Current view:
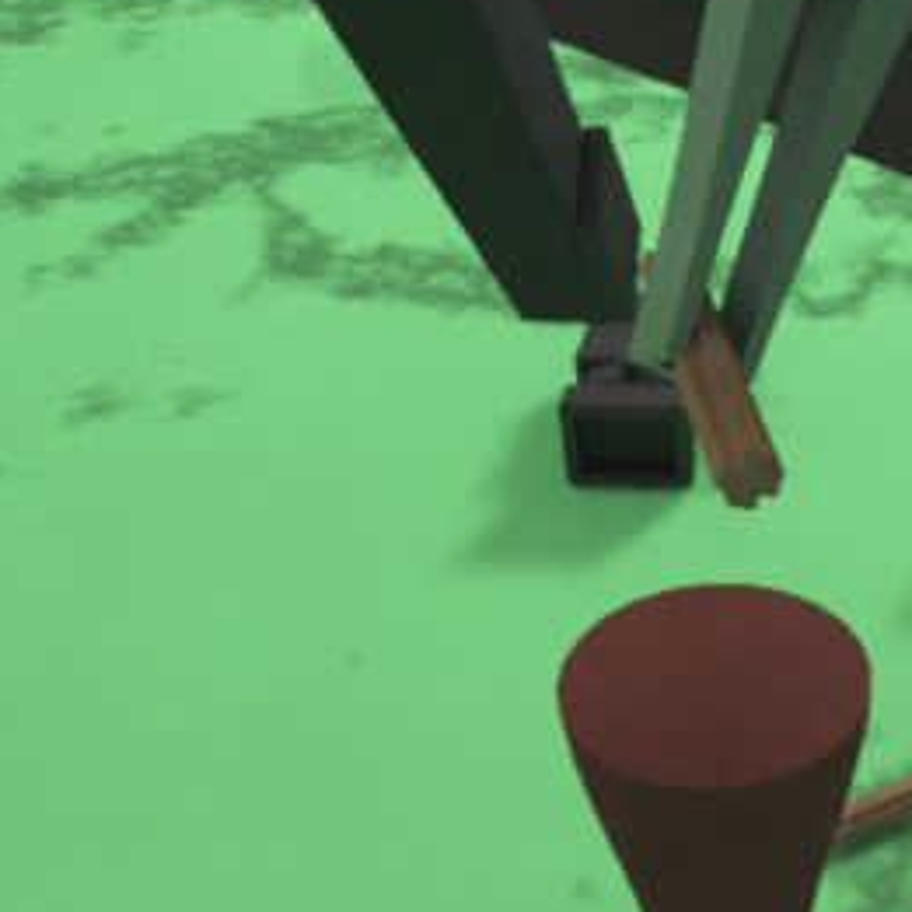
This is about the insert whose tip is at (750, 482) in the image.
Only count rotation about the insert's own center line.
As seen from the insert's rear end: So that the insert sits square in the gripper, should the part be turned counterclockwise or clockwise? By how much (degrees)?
Counterclockwise, 16.2°
